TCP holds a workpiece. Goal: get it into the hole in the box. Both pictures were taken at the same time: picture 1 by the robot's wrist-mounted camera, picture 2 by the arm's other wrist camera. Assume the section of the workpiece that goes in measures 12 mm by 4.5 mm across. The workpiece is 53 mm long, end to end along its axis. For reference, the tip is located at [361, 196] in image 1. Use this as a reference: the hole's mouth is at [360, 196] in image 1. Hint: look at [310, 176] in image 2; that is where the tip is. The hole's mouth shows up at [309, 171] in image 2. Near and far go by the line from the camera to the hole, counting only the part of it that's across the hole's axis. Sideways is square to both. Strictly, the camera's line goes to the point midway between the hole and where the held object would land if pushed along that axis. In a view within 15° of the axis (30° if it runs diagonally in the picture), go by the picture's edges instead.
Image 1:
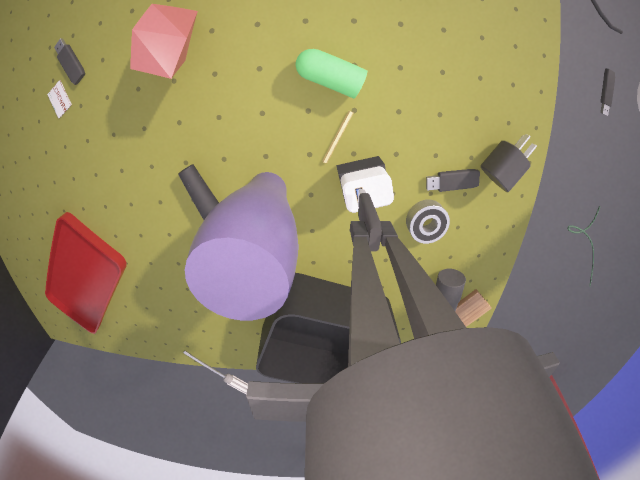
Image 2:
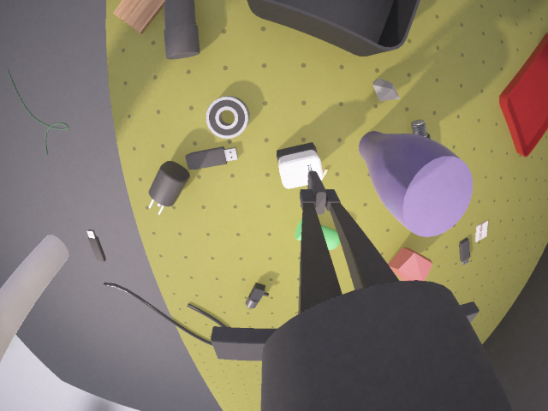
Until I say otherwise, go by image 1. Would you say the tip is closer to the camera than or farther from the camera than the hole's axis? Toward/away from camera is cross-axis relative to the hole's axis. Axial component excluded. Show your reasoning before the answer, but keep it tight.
Image 1: tip at [361, 196], hole at [360, 196]
Image 2: tip at [310, 176], hole at [309, 171]
Let g be the gap along the axis, d the offset away from image 1's camera, and s the offset to the right in image 1
s ≈ 0.5 mm
In image 1 it looks 0.8 mm out along the axis: 0.42 g + 0.91 d = 0.8
In image 2 it looks 4.1 mm out along the axis: 0.36 g - 0.93 d - 0.02 s = 4.1
Solving: g = 6.2 mm, d = -2.0 mm
Answer: closer
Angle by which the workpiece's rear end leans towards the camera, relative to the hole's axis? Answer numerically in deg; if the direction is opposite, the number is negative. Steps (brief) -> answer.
If it were straight, the workpiece would be seen about 25° from end-on
It's seen about 27° from end-on
Its rear end leans 27 - 25 = 2° farther from the camera, so its tip points closer to the camera
Answer: -2
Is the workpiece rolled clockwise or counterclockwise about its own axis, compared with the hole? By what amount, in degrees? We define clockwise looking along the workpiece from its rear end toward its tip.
clockwise, 14°
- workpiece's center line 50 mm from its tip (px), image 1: [373, 236]
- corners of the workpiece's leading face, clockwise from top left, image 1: [358, 189], [364, 189], [363, 204], [357, 204]
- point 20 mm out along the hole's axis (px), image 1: [364, 208]
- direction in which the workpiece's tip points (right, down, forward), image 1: [-0.02, -0.54, 0.84]
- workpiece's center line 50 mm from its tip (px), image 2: [319, 201]
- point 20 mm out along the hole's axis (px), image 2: [312, 180]
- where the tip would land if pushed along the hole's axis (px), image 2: [309, 174]
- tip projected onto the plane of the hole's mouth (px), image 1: [359, 193]
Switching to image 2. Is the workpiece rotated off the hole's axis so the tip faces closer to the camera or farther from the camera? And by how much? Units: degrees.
farther, 2°
